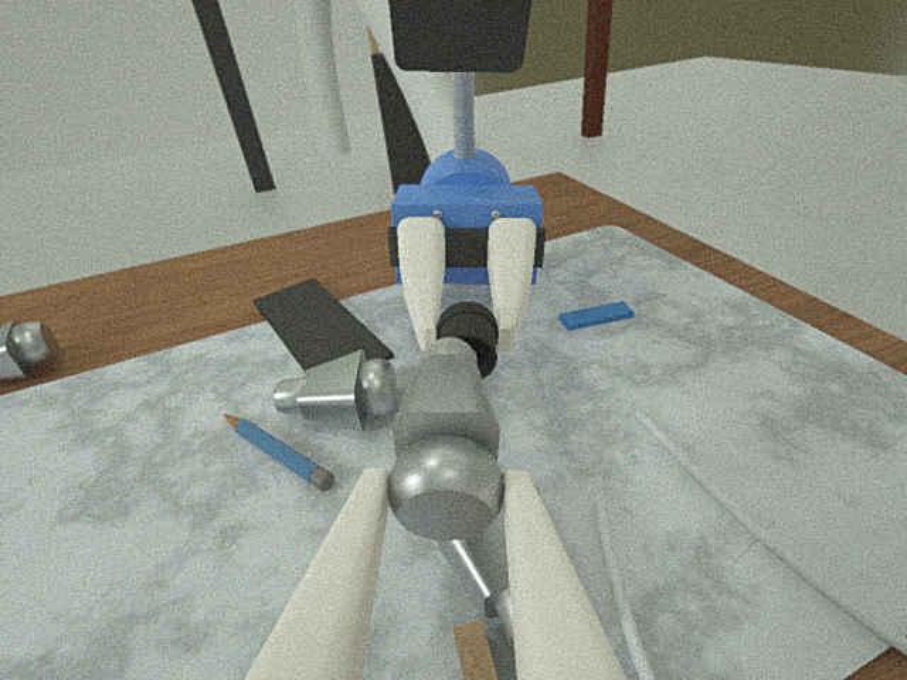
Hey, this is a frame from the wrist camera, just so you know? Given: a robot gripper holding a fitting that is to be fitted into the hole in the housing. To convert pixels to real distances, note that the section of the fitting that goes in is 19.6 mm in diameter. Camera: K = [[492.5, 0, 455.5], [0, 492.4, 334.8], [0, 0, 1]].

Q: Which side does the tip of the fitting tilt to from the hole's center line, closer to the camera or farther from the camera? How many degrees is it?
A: Closer, 9°

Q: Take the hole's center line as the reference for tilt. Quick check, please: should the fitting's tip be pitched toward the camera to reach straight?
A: No

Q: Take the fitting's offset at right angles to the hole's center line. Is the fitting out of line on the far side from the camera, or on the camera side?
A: On the camera side, 5.3 mm.

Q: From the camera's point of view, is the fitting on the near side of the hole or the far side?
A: The near side.
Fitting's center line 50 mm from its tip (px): x=446, y=469
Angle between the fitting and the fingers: 9°
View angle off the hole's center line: 34°
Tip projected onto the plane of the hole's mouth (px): x=450, y=347
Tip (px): x=450, y=354
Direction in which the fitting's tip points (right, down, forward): [0.01, -0.64, 0.77]
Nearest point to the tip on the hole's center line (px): x=467, y=366
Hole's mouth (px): x=467, y=359
